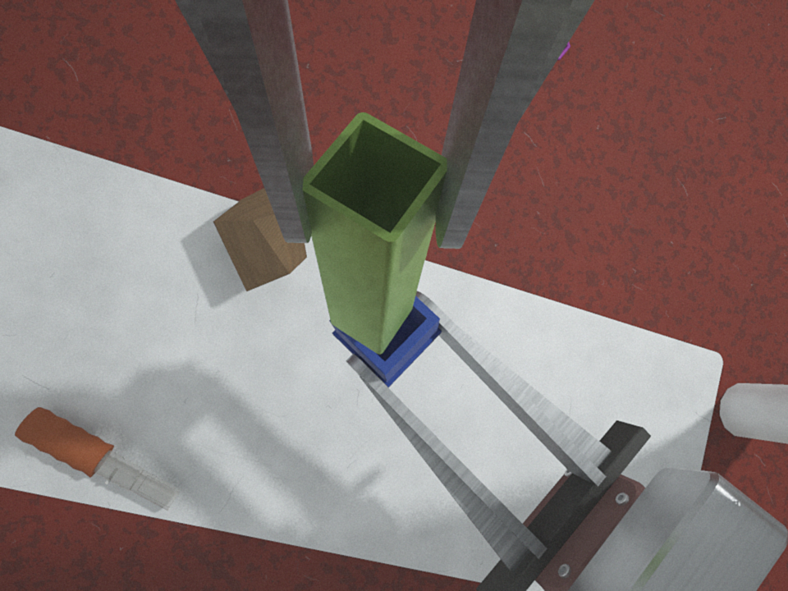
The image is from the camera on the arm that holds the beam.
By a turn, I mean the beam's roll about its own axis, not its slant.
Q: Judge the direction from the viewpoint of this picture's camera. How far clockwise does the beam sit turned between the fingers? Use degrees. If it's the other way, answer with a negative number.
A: 32

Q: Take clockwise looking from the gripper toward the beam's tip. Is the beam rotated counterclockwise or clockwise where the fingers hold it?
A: Clockwise

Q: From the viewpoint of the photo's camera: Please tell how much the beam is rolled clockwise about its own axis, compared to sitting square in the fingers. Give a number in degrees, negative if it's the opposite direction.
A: 32
